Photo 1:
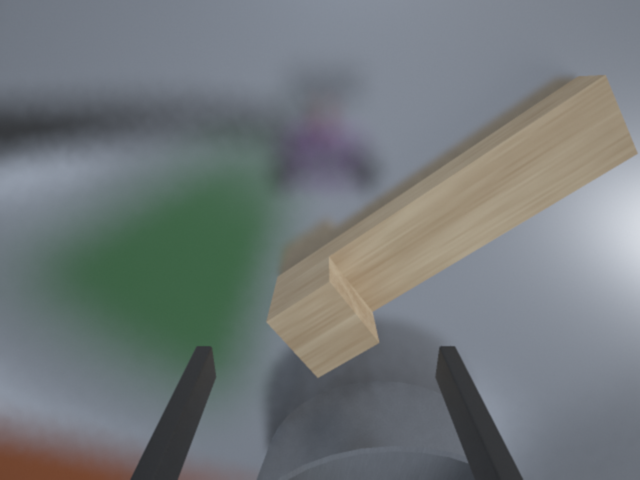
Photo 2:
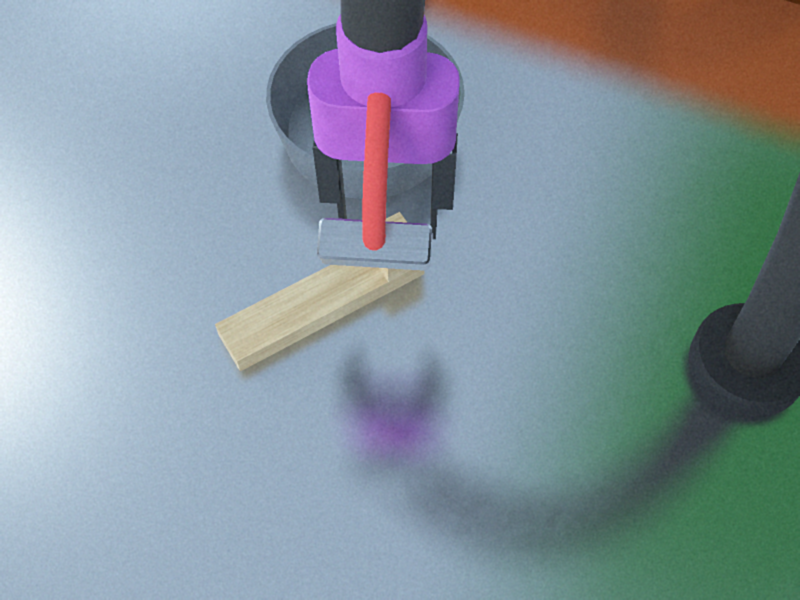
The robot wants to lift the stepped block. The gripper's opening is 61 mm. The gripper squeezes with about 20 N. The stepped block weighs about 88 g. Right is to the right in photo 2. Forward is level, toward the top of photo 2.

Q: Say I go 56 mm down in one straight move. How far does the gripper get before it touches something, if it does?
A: All the way
